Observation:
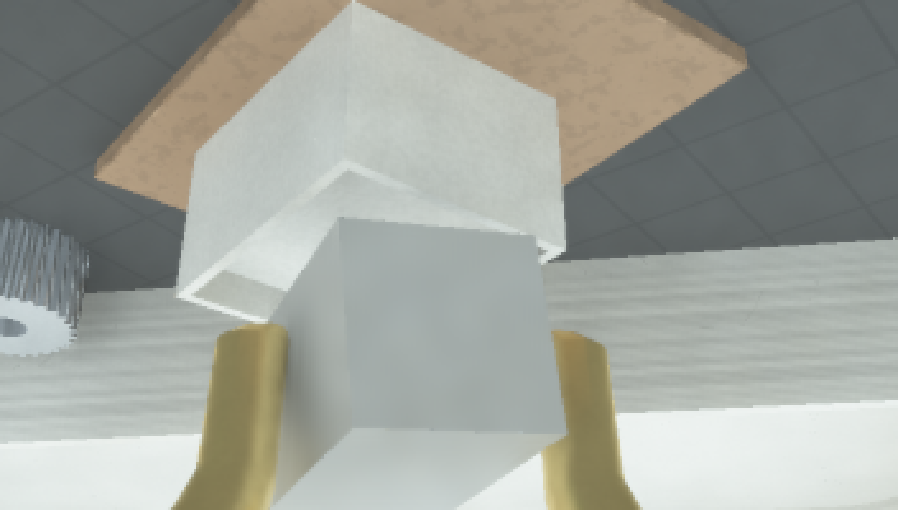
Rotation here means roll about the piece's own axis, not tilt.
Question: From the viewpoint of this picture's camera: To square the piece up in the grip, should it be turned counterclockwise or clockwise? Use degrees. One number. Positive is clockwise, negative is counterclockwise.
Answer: -19
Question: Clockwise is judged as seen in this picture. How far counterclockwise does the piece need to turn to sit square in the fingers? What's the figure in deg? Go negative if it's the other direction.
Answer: 19
